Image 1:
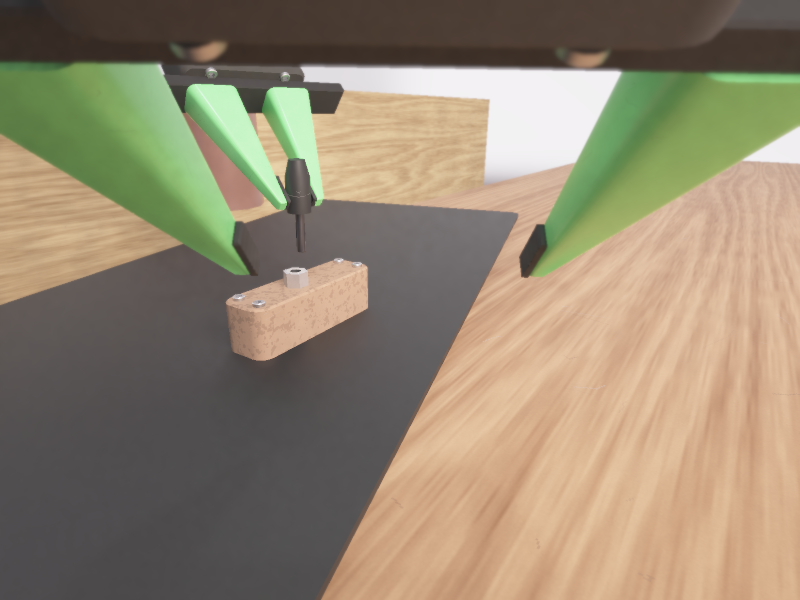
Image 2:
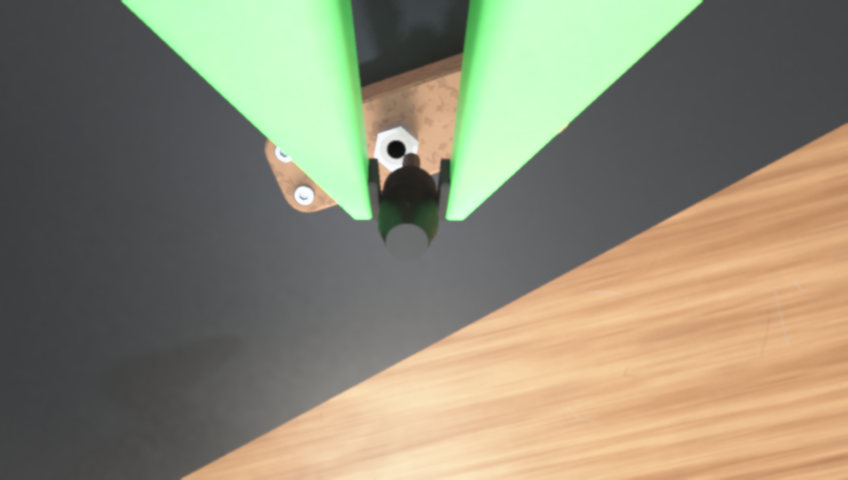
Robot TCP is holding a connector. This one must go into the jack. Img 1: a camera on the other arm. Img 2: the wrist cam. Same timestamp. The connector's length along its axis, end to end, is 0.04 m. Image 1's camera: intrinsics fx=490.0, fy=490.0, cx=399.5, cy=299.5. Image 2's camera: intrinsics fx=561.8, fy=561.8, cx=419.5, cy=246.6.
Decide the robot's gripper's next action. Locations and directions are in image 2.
Swing the connector's tail end 2.9° closer to the camera, pivoting on its leading end. Shift the connector 4 mm left. Then slide it straight in.
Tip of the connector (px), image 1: (301, 251)
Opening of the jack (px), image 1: (295, 270)
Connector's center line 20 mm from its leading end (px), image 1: (299, 206)
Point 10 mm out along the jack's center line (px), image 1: (294, 249)
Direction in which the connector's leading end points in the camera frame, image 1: [-0.03, 0.91, 0.41]
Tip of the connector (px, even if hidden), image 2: (411, 160)
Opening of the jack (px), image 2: (396, 149)
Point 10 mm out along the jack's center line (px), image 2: (395, 161)
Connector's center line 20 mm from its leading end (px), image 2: (409, 195)
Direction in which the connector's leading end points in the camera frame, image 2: [0.00, -0.47, 0.88]
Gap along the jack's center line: 8 mm
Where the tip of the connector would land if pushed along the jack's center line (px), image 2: (411, 150)
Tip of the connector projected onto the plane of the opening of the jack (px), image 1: (302, 269)
